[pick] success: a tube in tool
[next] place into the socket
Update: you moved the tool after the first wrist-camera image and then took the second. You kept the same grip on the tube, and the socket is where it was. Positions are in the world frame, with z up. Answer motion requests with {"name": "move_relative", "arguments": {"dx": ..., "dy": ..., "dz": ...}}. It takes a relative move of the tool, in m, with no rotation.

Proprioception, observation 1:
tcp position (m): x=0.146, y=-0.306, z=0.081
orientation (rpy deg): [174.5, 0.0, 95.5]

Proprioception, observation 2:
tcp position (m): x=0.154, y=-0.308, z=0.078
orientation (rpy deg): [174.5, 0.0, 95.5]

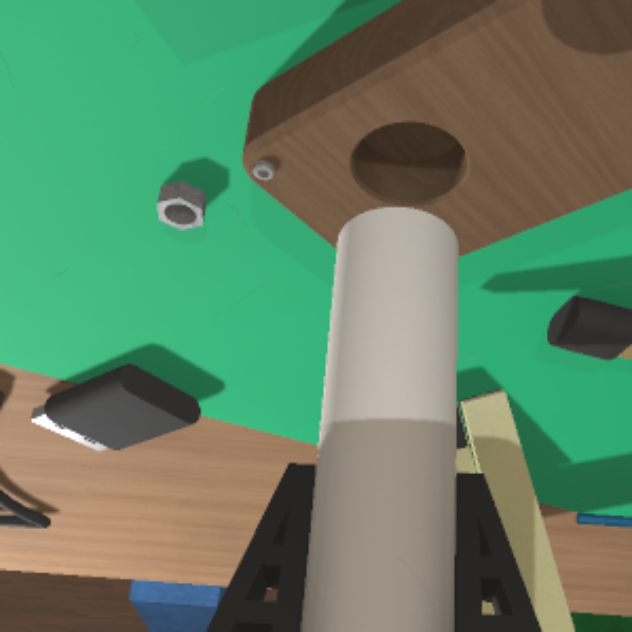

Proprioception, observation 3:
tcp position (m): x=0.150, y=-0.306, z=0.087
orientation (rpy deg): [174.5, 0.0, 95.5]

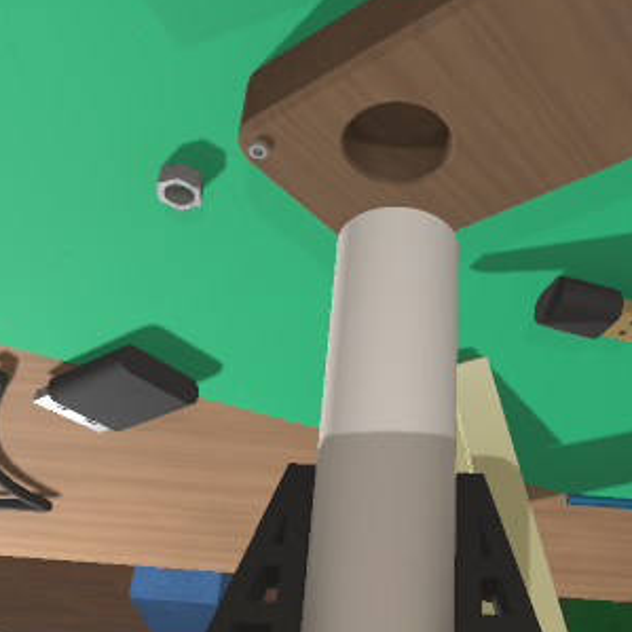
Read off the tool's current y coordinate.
-0.306
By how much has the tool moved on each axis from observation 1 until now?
x=0.004, y=0.000, z=0.006
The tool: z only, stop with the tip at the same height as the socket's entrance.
{"name": "move_relative", "arguments": {"dx": 0.000, "dy": 0.000, "dz": -0.030}}
